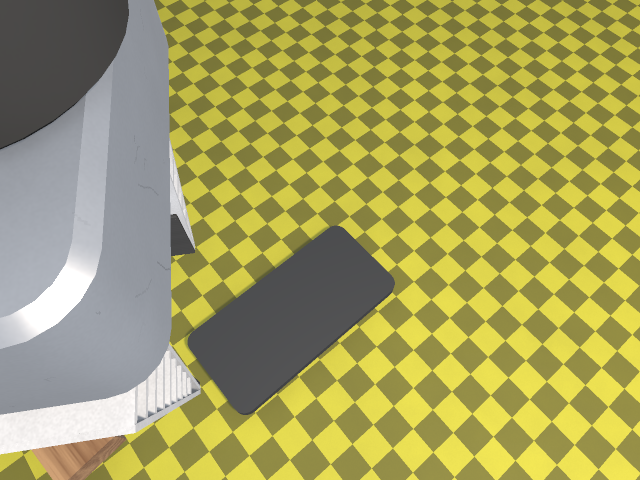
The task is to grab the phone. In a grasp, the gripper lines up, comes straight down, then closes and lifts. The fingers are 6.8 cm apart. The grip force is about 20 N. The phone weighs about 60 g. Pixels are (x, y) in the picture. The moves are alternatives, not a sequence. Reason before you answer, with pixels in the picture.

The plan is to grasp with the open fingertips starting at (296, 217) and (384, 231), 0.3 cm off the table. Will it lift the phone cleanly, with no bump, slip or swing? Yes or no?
Way in: clear.
The fingers overlap it by 0.5 cm from their tips.
They meet a corner or a slope.
That's too steep for friction to hold.
Answer: No

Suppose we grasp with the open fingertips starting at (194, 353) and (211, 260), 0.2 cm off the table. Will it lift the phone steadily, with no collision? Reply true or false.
Way in: a finger hits the phone at (205, 354).
Answer: false
